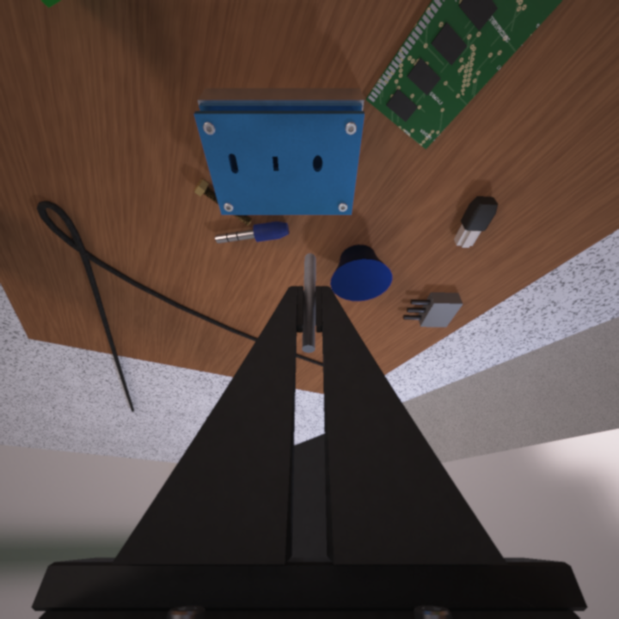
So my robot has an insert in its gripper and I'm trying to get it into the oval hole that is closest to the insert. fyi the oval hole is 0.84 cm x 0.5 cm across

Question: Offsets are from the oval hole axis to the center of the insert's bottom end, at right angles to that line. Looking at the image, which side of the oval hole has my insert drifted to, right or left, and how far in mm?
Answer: Left, 3.8 mm

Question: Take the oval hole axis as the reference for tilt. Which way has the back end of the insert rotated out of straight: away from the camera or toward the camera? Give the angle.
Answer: Away from the camera, 12°

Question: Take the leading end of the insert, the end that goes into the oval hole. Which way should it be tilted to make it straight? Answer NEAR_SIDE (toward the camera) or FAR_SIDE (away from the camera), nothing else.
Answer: FAR_SIDE

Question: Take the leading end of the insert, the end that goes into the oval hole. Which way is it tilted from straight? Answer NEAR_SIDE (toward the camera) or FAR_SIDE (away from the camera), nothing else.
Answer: NEAR_SIDE
